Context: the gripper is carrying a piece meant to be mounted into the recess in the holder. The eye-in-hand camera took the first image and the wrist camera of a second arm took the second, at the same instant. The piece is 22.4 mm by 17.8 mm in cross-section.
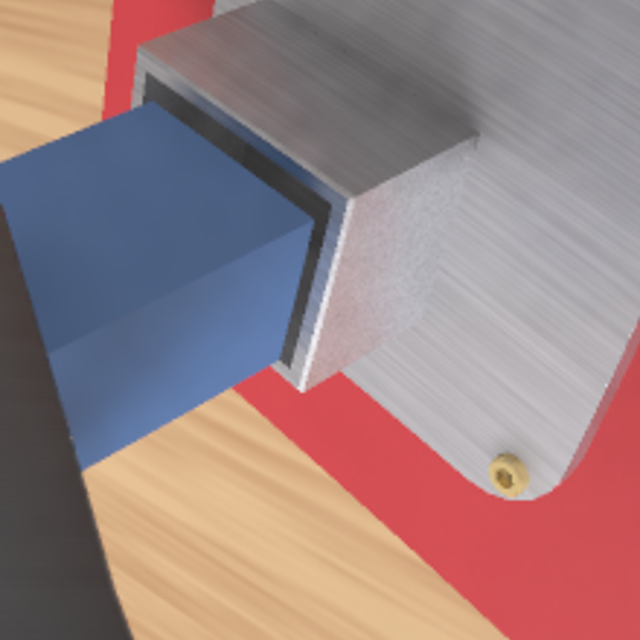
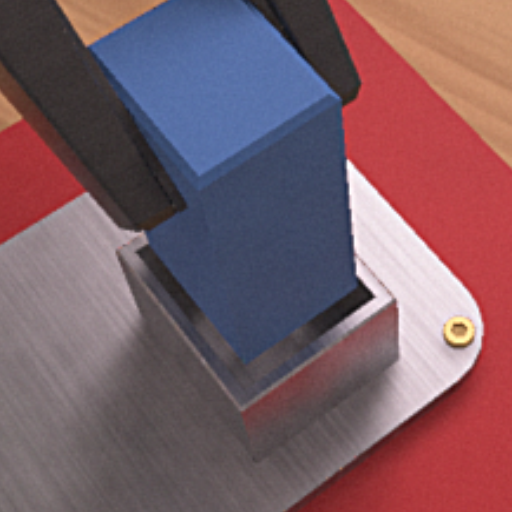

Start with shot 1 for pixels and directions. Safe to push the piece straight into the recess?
Yes. It's lined up and straight, so slide it straight in.
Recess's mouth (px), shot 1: (219, 219)
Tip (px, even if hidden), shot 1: (223, 226)
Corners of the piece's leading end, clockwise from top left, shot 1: (163, 109), (312, 219), (280, 345), (146, 233)
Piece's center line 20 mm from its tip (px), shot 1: (67, 302)
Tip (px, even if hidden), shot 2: (253, 268)
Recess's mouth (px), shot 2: (254, 274)
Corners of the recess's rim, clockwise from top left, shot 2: (134, 251), (264, 168), (376, 297), (244, 390)
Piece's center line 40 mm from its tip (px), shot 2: (214, 98)
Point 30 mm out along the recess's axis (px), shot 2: (228, 153)
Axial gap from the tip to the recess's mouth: 0.2 mm
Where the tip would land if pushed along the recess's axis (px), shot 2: (253, 268)
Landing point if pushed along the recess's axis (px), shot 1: (224, 226)
